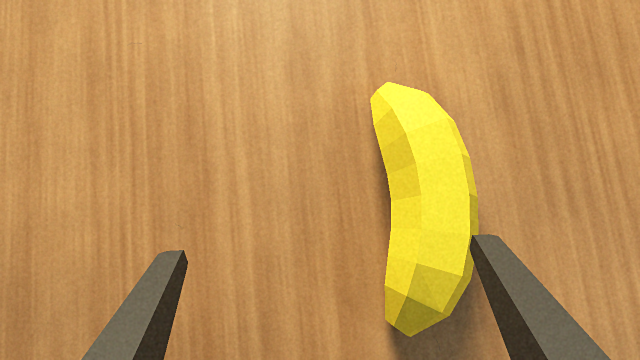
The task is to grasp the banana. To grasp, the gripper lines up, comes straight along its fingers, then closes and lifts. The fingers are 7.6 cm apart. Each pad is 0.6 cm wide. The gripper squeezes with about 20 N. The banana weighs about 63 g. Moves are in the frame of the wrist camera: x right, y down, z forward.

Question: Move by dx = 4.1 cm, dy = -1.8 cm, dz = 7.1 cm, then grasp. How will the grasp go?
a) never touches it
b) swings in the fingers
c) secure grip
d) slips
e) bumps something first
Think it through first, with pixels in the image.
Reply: Open fingertips: (331, 184) and (502, 175)
Their height above the table: 0.4 cm
Way in: clear.
The fingers overlap it by 4.0 cm from their tips.
Width at the pads: 3.5 cm
Once gripped, the pads press on it head-on.
Weight: about 63 g
Center of mass: (424, 199)
The pads can hold that.
Answer: c

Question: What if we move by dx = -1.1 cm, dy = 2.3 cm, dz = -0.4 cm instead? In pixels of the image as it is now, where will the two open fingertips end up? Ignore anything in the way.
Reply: (139, 346) and (434, 332)

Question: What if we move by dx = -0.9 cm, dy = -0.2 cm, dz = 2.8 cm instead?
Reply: (187, 233) and (413, 221)
